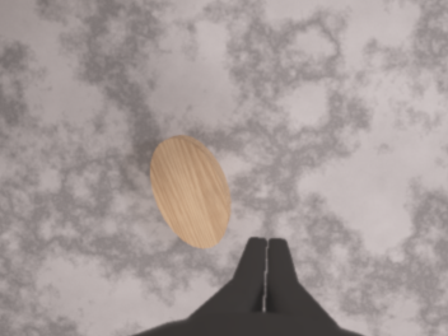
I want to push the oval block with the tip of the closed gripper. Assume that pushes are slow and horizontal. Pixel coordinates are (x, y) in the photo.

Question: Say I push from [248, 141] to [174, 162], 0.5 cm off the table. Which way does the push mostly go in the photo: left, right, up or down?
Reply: left

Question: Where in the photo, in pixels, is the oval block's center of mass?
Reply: [192, 190]

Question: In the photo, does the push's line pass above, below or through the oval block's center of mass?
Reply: Above it

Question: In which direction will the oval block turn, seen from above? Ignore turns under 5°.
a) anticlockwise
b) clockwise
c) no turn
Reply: a
